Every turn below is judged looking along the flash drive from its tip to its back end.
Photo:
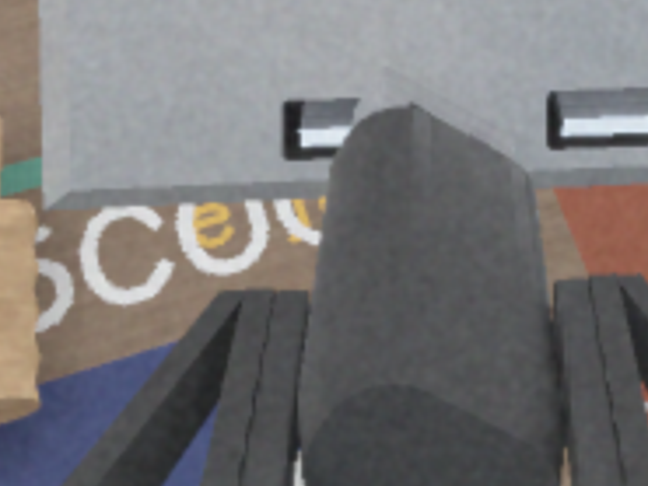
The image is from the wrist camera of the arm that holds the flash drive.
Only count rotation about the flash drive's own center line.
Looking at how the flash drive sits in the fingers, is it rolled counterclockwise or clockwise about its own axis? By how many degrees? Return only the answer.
counterclockwise, 32°
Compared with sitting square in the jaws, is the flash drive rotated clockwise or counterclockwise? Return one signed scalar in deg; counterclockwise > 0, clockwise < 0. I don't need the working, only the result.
32
